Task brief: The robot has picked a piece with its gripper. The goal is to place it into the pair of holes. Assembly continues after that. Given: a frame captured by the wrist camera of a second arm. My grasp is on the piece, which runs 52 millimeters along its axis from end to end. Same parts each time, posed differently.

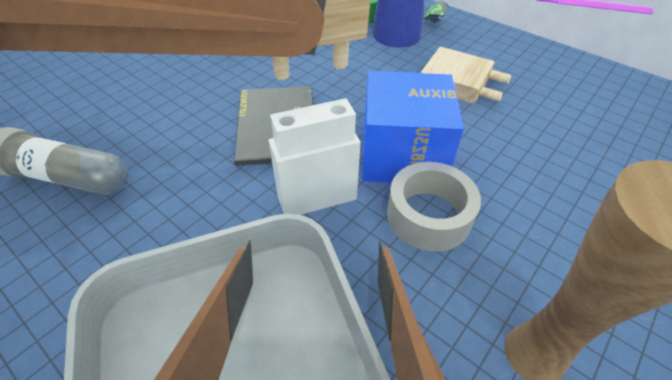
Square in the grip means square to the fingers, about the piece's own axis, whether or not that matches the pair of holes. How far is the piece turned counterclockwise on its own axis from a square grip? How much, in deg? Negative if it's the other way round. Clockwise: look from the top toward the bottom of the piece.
5
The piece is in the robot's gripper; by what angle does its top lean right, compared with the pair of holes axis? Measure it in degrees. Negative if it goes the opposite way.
1
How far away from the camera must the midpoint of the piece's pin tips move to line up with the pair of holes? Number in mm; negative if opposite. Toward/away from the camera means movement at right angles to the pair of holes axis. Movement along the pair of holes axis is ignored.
2
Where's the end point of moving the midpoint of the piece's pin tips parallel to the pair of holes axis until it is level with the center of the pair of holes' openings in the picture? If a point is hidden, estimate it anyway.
[313, 117]

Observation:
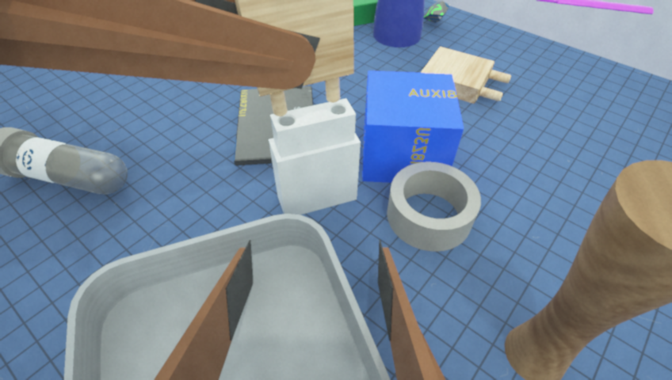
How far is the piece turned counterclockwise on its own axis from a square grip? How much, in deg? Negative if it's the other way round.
0
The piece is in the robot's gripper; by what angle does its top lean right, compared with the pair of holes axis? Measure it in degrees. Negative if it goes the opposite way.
-3
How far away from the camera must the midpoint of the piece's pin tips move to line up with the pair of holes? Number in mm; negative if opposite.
1
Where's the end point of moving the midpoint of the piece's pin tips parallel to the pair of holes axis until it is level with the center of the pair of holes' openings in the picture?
[307, 115]

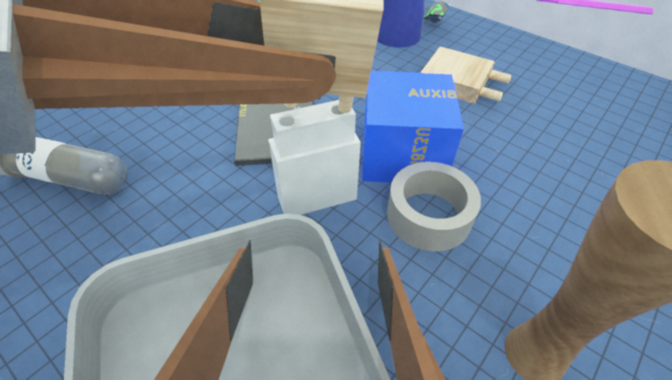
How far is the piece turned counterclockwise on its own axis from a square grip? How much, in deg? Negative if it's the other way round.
-23
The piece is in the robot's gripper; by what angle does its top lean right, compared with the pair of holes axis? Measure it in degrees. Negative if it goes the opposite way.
3
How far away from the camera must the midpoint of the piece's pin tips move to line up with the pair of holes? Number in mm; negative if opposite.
-1
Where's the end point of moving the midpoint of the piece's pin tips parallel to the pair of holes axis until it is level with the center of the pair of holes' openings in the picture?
[318, 112]

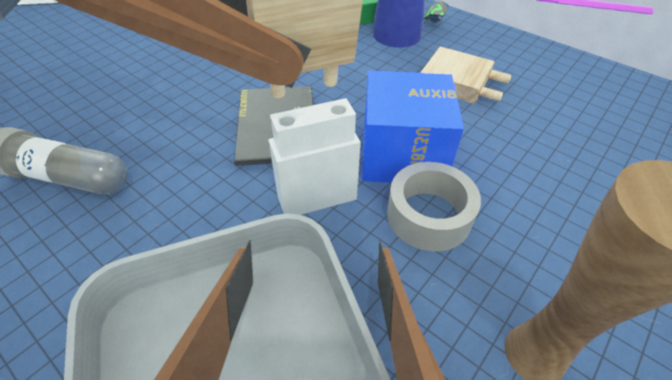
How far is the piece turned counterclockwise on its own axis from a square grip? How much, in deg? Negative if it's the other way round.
30
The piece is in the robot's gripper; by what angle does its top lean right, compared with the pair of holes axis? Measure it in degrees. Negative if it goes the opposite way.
3
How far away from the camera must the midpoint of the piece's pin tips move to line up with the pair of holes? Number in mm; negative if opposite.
-7
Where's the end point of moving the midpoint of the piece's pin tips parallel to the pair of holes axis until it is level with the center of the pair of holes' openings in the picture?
[305, 104]

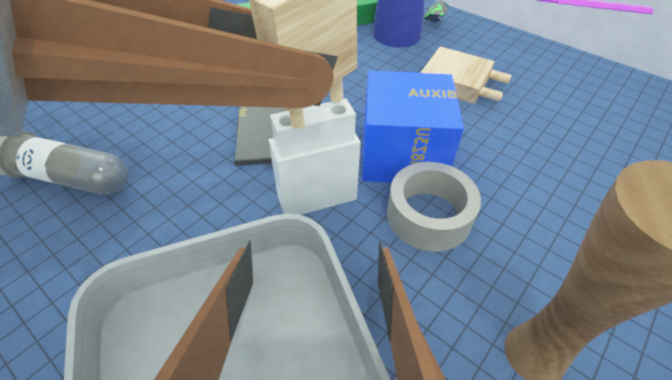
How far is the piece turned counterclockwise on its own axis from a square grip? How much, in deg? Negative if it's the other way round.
27
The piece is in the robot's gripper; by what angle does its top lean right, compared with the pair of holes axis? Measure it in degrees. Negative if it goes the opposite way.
-3
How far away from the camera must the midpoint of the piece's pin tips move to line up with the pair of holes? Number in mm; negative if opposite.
-1
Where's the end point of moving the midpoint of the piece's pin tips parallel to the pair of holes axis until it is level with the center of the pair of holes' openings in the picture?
[318, 113]

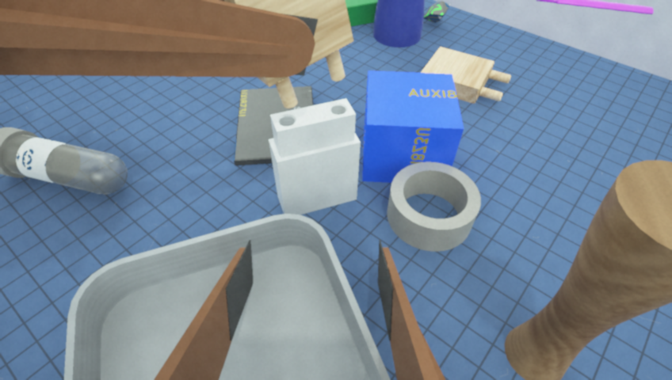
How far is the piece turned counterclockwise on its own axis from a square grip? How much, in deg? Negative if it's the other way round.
15
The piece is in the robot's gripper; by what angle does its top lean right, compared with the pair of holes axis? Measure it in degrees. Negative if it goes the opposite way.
-13
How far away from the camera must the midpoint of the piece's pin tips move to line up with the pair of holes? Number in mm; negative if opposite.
2
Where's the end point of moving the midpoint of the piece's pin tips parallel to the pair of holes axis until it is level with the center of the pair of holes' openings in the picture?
[316, 116]

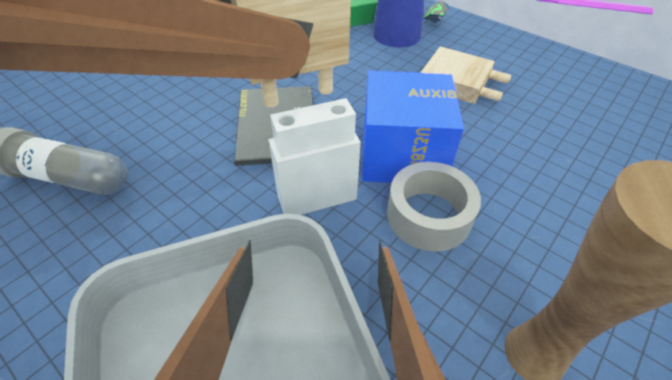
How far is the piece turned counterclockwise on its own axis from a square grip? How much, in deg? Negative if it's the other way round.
0
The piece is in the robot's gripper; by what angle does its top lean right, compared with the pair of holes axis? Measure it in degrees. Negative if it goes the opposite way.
0
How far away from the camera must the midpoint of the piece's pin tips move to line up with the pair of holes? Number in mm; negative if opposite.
3
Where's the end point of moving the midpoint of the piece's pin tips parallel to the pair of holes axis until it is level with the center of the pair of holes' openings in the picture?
[300, 119]

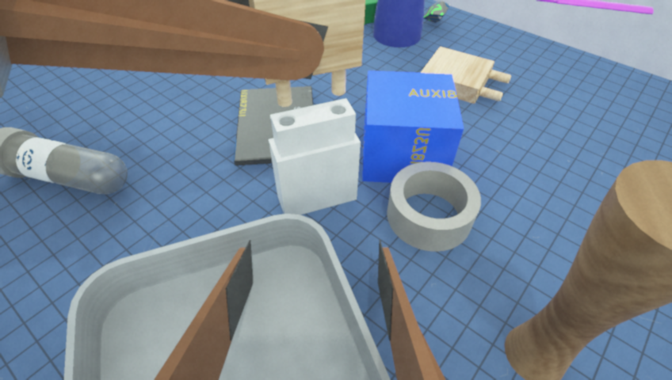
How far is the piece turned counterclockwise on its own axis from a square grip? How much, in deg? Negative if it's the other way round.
0
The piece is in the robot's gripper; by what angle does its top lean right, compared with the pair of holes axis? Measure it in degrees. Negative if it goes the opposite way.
0
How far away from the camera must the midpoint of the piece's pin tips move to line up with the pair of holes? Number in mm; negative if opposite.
0
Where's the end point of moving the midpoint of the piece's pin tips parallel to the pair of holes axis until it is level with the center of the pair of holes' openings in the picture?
[313, 114]
